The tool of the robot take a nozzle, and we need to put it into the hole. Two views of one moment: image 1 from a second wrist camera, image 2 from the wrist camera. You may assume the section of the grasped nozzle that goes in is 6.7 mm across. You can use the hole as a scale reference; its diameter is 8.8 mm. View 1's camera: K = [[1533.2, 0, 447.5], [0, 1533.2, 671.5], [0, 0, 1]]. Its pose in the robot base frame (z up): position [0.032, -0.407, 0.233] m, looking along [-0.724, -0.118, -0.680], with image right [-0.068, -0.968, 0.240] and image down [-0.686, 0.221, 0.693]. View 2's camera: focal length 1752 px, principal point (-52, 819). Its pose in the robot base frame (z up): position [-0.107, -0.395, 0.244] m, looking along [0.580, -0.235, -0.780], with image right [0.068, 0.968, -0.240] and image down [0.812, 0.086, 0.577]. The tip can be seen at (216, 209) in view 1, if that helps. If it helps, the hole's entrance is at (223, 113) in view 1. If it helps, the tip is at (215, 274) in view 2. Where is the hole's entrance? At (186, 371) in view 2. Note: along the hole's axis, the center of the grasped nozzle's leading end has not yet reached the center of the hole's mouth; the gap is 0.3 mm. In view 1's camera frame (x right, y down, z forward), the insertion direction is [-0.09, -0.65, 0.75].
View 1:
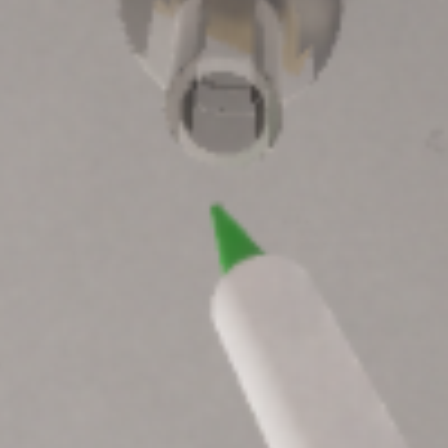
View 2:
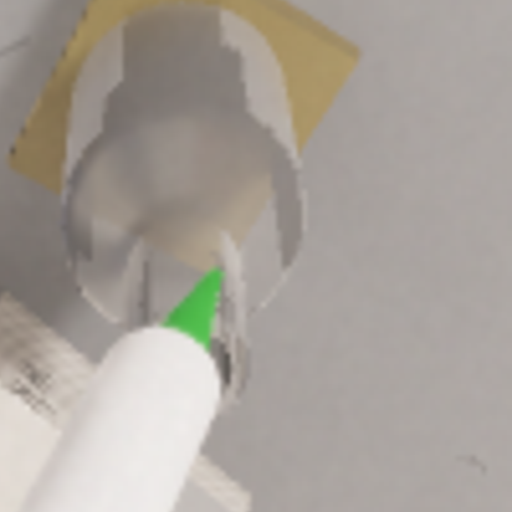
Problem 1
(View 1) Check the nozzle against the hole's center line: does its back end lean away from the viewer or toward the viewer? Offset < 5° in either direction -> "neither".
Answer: neither
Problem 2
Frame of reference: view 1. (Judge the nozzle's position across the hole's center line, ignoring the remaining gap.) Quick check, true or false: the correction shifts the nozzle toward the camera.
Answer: True
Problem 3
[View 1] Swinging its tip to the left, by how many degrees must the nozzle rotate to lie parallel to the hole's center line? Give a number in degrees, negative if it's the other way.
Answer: -13
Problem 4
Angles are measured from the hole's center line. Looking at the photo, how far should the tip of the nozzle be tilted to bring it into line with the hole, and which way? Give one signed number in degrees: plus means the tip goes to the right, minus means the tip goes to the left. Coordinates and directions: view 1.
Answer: 13°
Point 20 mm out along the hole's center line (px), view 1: (218, 194)
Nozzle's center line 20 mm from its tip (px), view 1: (257, 290)
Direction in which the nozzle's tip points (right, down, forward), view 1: [-0.31, -0.62, 0.72]
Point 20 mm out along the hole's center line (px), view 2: (190, 475)
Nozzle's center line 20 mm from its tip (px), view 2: (167, 369)
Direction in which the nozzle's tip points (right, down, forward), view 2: [0.31, -0.63, 0.71]
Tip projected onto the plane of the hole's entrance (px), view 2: (215, 273)
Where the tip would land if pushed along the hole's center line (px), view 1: (216, 207)
